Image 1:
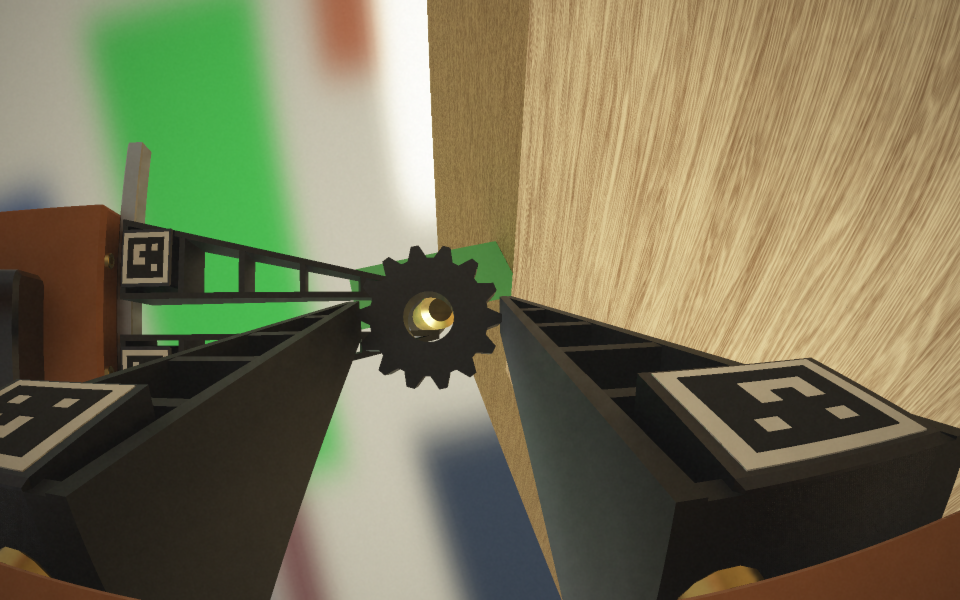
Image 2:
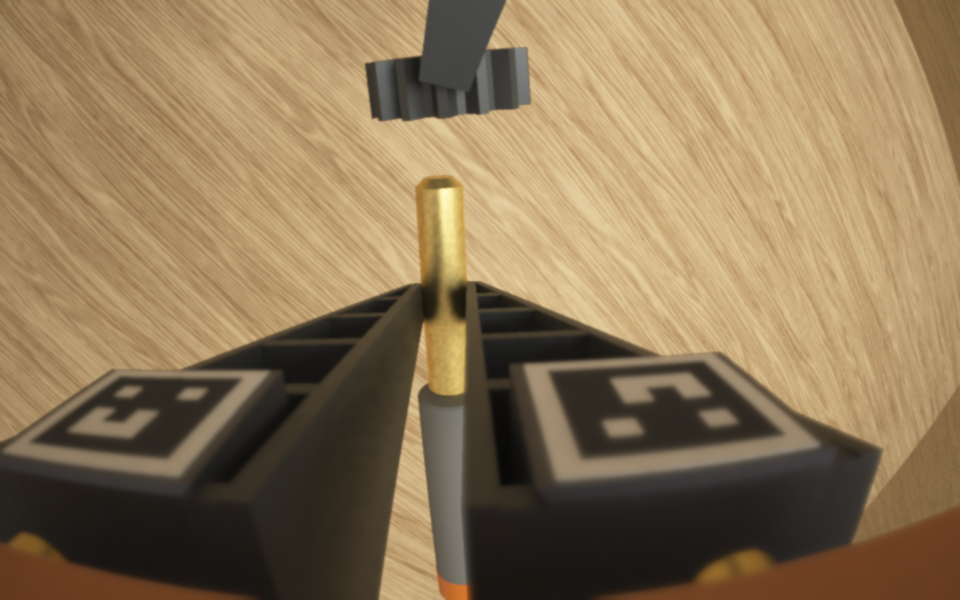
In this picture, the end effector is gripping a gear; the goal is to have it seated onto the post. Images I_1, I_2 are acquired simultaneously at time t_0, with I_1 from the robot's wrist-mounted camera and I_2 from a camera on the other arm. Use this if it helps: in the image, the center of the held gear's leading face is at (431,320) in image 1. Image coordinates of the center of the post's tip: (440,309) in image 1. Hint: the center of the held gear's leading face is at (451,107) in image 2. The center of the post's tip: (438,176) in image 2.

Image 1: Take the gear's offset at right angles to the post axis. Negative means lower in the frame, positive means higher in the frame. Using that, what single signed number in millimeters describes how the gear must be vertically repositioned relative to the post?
+3.5 mm
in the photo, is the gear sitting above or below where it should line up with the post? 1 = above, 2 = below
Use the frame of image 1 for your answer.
2
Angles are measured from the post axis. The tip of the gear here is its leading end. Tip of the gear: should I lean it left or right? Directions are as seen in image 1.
Left.
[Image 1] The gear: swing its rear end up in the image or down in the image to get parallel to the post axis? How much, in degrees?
3° down
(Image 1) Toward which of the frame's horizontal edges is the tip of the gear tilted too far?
Toward the bottom edge
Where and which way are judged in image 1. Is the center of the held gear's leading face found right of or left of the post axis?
left
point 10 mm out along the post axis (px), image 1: (444,307)
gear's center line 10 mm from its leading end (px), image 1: (428,317)
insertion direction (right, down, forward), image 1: [-0.17, 0.07, 0.98]
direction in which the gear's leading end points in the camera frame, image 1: [-0.04, 0.12, 0.99]
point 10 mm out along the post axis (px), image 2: (436,130)
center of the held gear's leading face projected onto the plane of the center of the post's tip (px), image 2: (453,178)
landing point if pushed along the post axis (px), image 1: (426,322)
